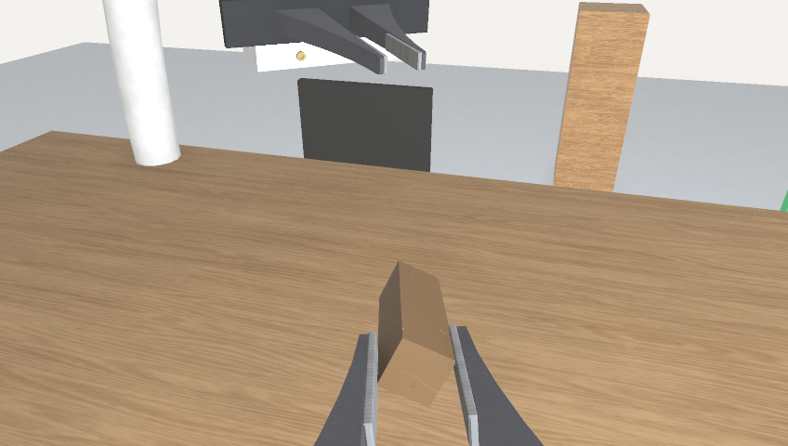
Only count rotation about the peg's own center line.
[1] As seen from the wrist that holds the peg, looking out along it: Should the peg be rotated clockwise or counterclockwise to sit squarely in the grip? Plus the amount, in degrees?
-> 31 degrees counterclockwise

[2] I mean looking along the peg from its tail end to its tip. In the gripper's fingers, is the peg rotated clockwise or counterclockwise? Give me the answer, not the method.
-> clockwise
